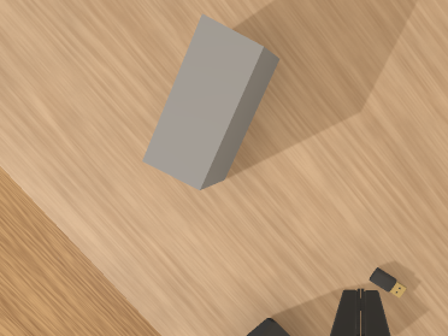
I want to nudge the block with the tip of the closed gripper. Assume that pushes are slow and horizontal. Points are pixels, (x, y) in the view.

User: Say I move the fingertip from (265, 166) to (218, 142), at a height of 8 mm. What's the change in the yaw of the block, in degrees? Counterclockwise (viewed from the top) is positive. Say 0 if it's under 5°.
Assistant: -21
